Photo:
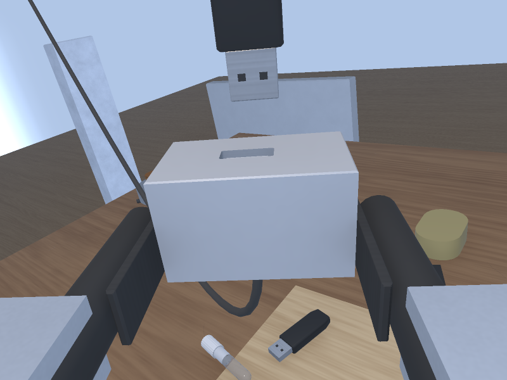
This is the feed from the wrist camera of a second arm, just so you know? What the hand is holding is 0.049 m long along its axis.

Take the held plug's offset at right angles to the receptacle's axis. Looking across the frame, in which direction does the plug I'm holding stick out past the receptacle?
To the right.
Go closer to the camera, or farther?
Closer.
